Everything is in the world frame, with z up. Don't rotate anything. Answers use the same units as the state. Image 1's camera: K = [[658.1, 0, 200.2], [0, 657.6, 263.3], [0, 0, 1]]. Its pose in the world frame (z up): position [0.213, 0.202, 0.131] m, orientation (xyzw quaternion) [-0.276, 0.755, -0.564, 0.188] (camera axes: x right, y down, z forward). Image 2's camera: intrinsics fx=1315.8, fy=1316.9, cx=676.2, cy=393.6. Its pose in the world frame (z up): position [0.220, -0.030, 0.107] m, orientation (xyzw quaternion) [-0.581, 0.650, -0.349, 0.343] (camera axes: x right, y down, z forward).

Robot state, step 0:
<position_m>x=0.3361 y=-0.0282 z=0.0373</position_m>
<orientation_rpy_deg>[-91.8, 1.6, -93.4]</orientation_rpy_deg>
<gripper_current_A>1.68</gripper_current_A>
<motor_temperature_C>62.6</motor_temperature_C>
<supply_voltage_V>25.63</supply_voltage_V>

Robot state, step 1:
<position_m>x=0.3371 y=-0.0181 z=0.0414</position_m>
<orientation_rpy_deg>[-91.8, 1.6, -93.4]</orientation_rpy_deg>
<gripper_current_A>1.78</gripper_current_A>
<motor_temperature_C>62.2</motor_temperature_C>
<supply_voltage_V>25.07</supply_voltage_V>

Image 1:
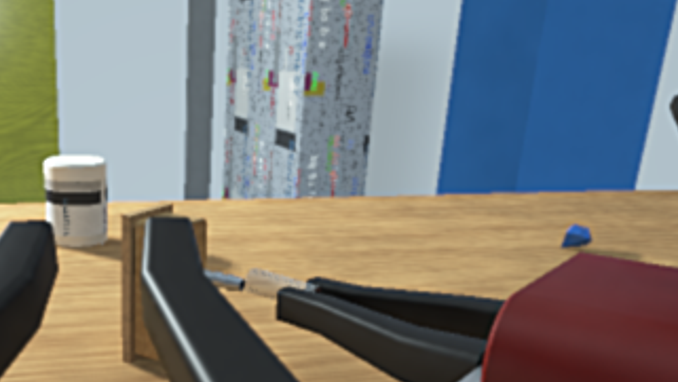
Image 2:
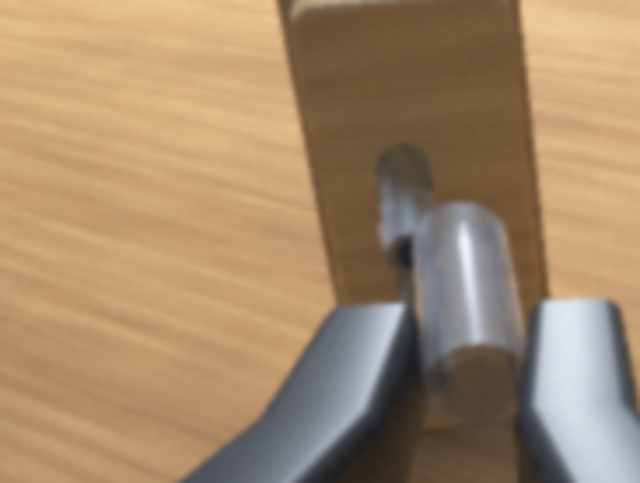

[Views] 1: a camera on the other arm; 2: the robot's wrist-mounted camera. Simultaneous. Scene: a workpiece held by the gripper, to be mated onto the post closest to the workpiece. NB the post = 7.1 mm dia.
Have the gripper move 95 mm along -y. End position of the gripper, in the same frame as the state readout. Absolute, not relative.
x=0.3371 y=-0.1131 z=0.0414
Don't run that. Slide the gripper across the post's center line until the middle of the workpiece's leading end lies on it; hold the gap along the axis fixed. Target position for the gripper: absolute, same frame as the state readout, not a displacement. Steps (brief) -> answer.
Now at x=0.3371 y=-0.0181 z=0.0414
Move by x=-0.0007 y=0.0055 z=-0.0012
x: 0.3371 - 0.0007 = 0.3364
y: -0.0181 + 0.0055 = -0.0126
z: 0.0414 - 0.0012 = 0.0402
=> x=0.3364 y=-0.0126 z=0.0402
